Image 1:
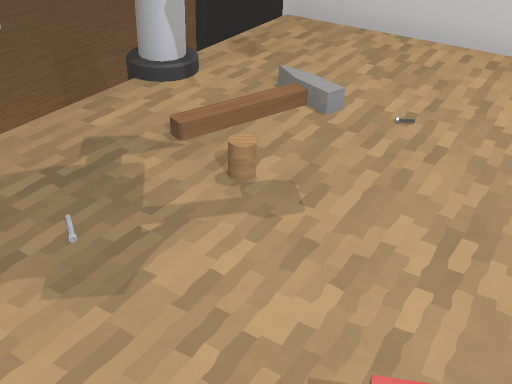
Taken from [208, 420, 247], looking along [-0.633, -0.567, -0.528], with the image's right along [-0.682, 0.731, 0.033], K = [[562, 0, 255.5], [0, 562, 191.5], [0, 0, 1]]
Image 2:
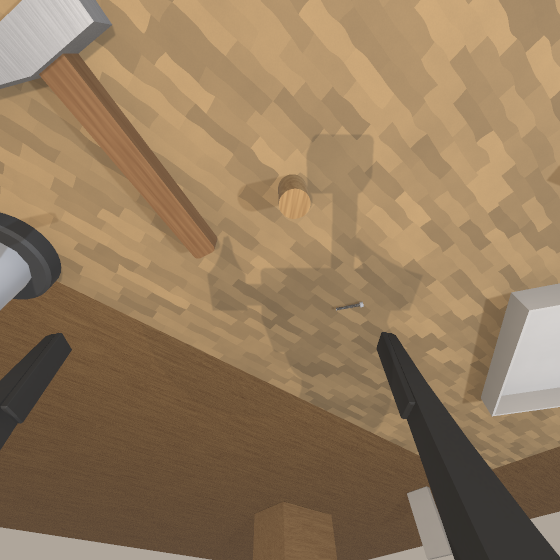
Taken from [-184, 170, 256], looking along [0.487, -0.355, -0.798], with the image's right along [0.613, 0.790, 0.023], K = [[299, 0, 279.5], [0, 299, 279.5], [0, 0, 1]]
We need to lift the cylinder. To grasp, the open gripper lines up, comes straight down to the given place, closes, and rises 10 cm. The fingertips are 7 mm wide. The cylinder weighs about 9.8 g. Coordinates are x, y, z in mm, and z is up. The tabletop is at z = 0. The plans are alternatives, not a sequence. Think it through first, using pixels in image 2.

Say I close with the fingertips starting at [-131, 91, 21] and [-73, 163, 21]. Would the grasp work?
Open fingertips: [236, 194] and [349, 196]
Their height above the table: 21 mm
Way in: clear.
The fingers overlap it by 13 mm from their tips.
Width at the pads: 24 mm
Once gripped, the pads press on it head-on.
Weight: about 9.8 g
Center of mass: [293, 196], 2 mm horizontally from the middle of where it's gripped
The pads can hold that.
Answer: Yes.

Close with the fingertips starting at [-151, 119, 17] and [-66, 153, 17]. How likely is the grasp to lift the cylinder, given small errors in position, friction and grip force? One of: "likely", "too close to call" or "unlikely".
Open fingertips: [245, 150] and [343, 207]
Their height above the table: 17 mm
Way in: clear.
The fingers overlap it by 17 mm from their tips.
They meet a corner or a slope.
That's too steep for friction to hold.
Answer: unlikely

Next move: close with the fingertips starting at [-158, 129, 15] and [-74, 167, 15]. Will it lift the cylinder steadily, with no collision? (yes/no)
Open fingertips: [249, 132] and [351, 189]
Their height above the table: 15 mm
Way in: clear.
Between the pads: nothing. They close 10 mm to the side of it.
Answer: no
